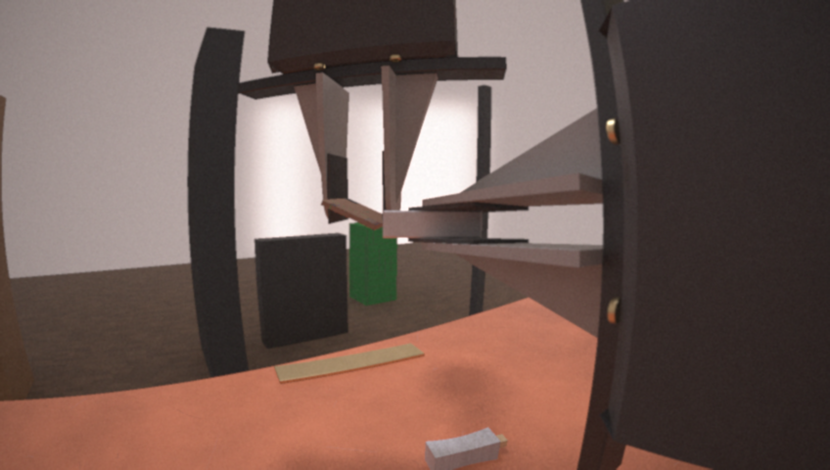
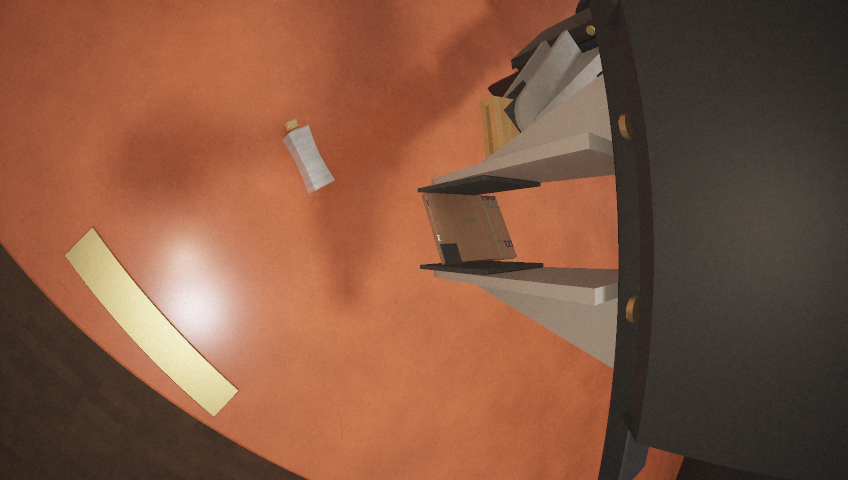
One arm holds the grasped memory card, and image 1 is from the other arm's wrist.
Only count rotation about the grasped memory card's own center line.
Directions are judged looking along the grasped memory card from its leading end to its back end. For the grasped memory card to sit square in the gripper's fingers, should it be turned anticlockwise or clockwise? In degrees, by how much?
24° anticlockwise
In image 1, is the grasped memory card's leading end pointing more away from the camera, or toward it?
toward
